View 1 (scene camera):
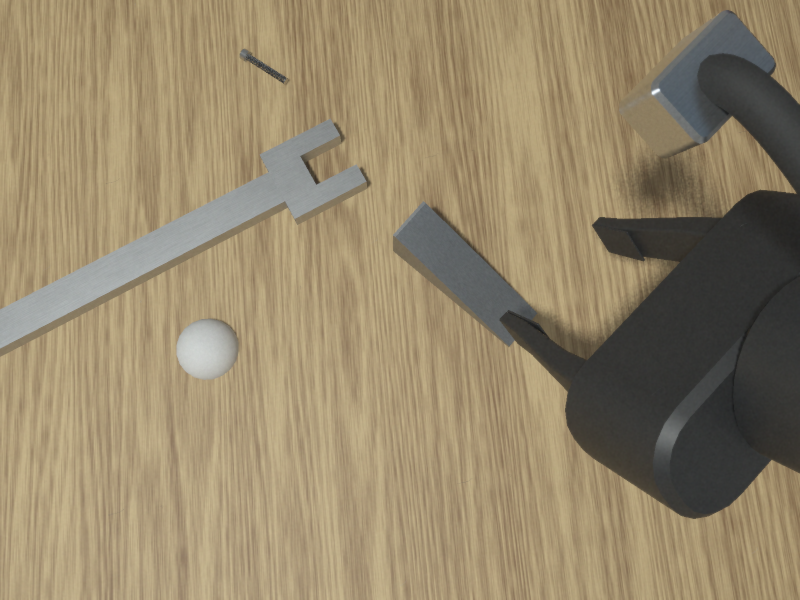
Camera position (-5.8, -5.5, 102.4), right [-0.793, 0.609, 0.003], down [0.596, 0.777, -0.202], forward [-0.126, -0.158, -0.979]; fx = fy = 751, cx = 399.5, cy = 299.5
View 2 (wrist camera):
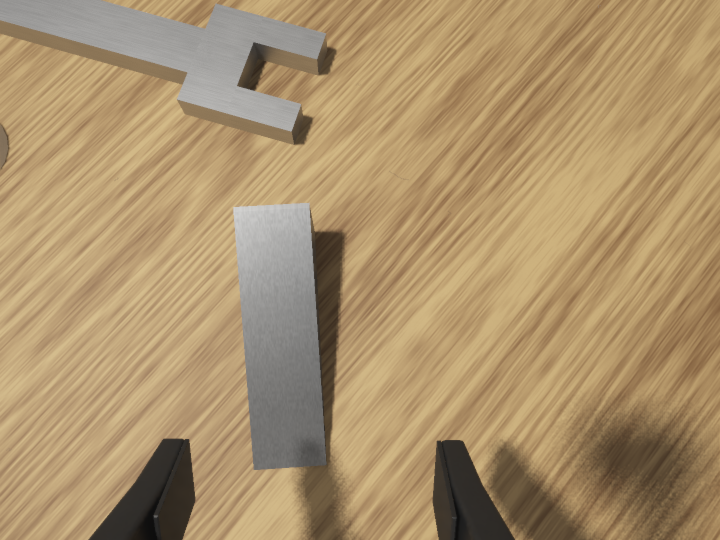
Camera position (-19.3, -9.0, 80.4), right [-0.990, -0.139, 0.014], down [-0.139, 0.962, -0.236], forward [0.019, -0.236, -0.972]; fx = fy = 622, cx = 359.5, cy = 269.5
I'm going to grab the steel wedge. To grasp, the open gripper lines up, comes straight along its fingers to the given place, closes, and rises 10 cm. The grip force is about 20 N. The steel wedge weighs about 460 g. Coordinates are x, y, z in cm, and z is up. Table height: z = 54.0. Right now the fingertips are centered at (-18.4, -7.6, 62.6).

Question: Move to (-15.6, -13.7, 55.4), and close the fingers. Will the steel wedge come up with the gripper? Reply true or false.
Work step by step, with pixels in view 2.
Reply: Open fingertips: (197, 290) and (358, 291)
Their height above the table: 1.4 cm
Way in: clear.
The fingers overlap it by 1.7 cm from their tips.
Width at the pads: 3.0 cm
Once gripped, the pads press on it head-on.
Weight: about 460 g
Center of mass: (281, 307)
The pads can hold that.
Answer: true
